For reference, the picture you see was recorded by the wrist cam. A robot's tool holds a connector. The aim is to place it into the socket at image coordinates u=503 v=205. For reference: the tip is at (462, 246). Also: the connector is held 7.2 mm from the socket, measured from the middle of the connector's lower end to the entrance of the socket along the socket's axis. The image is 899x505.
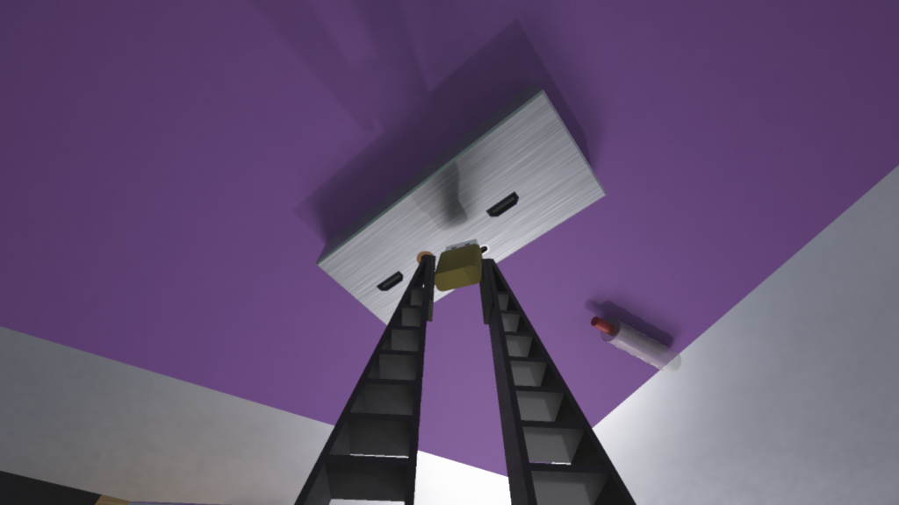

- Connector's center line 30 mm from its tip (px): (457, 278)
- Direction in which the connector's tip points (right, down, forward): [0.11, -0.41, 0.90]
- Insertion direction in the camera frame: [0.00, -0.52, 0.85]
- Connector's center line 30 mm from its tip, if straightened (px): (465, 287)
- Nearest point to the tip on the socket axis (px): (505, 213)
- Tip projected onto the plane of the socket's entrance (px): (462, 238)

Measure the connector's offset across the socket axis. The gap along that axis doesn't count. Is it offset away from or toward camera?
Away

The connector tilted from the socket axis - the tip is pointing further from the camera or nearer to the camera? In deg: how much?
Further, 8°

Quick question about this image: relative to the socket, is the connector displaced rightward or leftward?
It's displaced leftward.

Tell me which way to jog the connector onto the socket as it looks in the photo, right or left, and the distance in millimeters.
Right, 20.5 millimeters

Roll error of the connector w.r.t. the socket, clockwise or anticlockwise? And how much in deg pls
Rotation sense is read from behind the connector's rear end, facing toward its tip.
Clockwise, 20°

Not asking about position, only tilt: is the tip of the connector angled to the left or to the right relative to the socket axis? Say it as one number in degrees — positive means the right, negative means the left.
5

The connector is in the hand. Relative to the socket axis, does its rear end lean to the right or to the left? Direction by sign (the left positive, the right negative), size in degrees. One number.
5

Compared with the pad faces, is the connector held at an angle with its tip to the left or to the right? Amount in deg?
Right, 7°
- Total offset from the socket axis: 24.2 mm
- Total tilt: 9°
